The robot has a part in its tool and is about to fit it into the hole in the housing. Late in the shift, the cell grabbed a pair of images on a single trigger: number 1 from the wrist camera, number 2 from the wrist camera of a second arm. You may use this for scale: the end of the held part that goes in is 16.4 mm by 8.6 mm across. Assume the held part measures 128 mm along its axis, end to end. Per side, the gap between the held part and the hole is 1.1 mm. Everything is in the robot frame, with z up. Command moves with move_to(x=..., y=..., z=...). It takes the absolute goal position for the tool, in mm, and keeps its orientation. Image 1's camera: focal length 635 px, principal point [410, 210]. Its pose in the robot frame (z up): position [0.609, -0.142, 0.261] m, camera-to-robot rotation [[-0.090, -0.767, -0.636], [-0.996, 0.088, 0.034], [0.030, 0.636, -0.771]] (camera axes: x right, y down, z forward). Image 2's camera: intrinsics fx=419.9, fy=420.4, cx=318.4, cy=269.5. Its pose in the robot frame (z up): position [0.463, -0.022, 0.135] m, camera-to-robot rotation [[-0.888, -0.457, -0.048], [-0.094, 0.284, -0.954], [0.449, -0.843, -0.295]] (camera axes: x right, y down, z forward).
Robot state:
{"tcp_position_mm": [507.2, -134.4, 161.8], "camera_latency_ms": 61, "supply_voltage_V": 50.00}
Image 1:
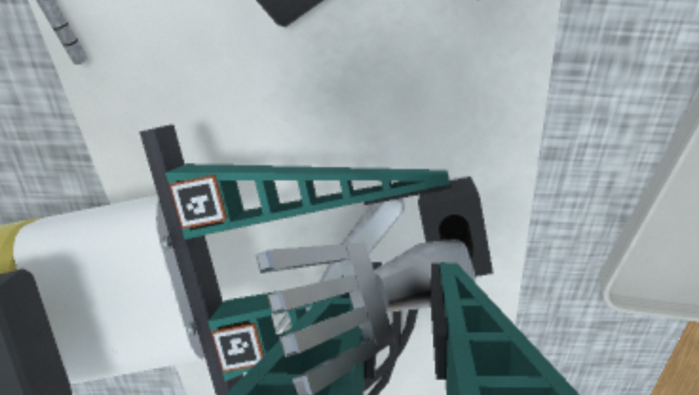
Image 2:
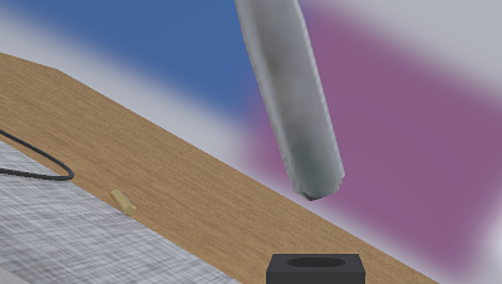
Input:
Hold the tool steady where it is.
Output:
move_to(x=507.2, y=-134.4, z=161.8)
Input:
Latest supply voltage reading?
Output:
50.00 V
